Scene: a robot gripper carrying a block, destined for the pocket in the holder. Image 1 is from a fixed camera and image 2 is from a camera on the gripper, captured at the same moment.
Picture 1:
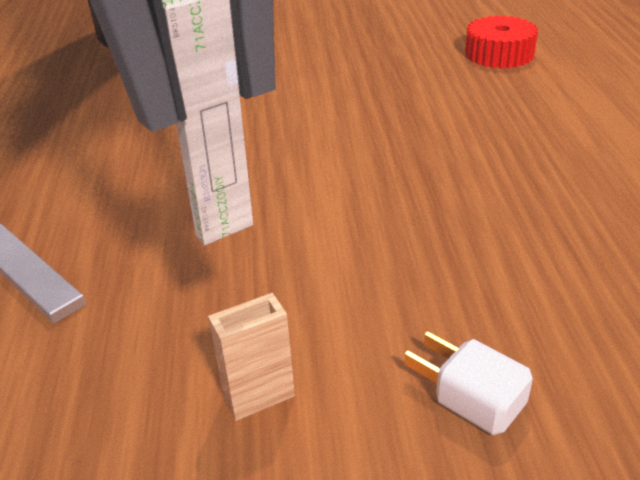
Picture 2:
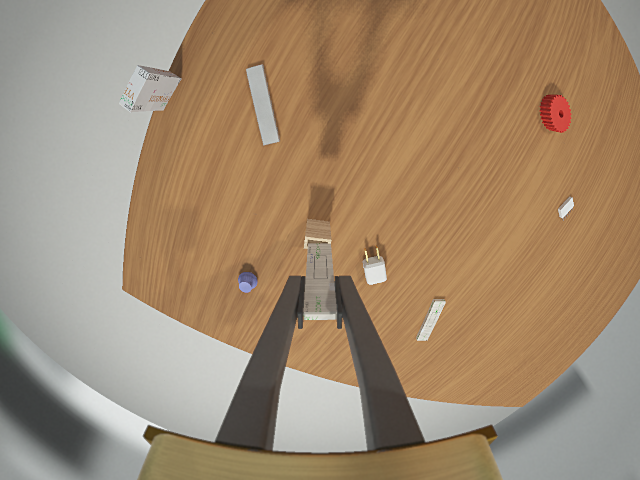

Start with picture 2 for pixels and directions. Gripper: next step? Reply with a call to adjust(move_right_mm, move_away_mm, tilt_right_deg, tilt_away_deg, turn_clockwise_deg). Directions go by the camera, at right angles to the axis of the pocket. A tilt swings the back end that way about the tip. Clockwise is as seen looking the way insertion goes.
adjust(-1.7, 12.2, 0, -1, 8)
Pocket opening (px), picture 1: (247, 315)
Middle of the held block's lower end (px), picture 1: (225, 232)
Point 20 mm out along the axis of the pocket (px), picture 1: (240, 270)
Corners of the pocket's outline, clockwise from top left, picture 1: (218, 318), (268, 299), (276, 311), (225, 331)
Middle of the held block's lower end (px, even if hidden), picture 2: (319, 246)
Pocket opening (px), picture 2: (317, 244)
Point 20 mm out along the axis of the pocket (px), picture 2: (317, 255)
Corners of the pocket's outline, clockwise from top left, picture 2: (307, 239), (328, 242), (327, 248), (306, 246)
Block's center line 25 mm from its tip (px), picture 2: (319, 263)
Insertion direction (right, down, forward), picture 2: [0.00, -0.45, 0.89]
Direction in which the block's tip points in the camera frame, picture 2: [-0.01, -0.47, 0.88]
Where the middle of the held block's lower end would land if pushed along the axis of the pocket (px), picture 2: (319, 231)
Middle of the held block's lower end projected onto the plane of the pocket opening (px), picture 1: (234, 293)
